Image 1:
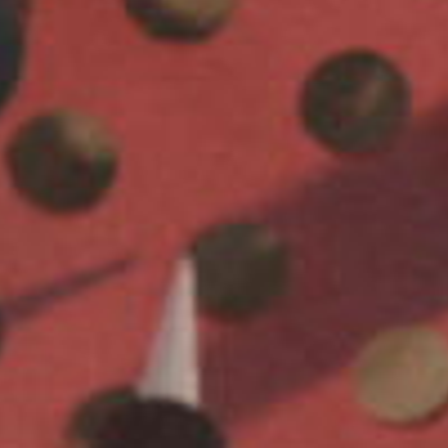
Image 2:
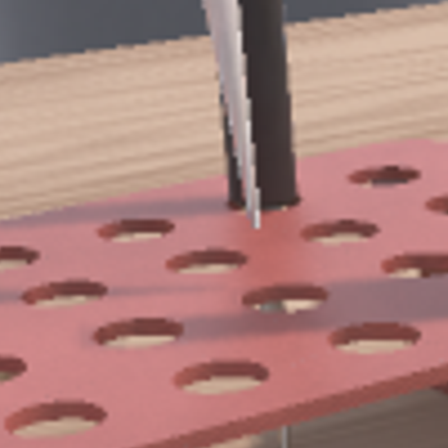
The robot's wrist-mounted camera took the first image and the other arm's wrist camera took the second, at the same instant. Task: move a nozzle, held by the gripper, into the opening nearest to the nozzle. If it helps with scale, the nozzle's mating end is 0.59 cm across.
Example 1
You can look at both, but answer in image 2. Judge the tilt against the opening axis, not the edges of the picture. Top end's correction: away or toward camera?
toward

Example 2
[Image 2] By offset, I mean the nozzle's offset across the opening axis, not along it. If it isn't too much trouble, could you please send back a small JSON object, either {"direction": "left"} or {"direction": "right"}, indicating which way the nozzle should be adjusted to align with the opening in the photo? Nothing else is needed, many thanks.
{"direction": "right"}

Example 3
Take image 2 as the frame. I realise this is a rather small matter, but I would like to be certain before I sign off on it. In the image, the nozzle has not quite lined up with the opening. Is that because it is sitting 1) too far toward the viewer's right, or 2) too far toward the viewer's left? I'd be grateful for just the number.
2

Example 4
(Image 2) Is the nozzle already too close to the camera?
No

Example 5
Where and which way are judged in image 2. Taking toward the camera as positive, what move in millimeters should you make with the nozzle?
6.6 mm

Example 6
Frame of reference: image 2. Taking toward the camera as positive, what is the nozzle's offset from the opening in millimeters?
-6.6 mm

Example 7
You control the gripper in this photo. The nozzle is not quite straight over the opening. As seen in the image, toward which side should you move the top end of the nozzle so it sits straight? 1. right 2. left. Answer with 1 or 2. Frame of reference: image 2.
1
